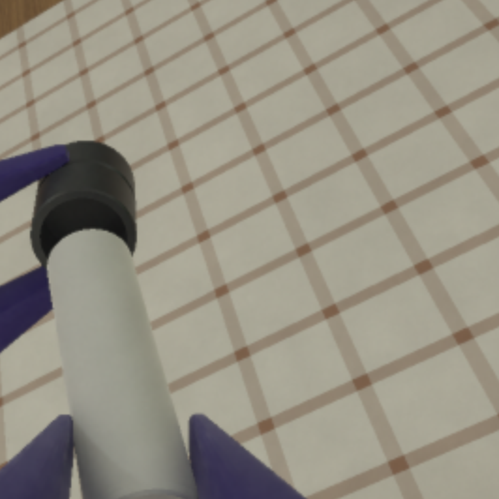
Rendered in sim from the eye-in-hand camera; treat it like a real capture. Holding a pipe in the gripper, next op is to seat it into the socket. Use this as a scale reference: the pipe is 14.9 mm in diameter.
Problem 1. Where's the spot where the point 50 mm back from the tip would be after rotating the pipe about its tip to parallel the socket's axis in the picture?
[81, 449]
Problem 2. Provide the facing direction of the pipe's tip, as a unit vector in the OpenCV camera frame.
[-0.16, -0.63, 0.76]
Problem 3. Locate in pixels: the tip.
[89, 266]
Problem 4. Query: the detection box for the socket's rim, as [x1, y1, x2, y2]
[39, 198, 126, 276]
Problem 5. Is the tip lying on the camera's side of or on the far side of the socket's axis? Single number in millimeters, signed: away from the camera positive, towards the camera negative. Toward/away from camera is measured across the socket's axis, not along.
1.9
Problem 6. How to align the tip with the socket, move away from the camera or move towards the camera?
towards
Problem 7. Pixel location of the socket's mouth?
[83, 238]
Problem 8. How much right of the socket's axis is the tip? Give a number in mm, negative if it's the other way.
1.4
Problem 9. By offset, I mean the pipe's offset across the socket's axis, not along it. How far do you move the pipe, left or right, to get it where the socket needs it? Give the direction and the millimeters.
1.4 mm left
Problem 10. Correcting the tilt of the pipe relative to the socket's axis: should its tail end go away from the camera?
no
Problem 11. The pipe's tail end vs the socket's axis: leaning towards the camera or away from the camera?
away
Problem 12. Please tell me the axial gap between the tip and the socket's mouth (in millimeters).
6.5 mm
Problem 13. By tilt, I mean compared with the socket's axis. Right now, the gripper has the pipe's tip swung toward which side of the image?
Left
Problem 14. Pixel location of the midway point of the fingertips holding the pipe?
[131, 433]
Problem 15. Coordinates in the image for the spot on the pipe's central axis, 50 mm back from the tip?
[134, 471]
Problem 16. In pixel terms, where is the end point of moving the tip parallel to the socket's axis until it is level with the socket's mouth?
[90, 248]
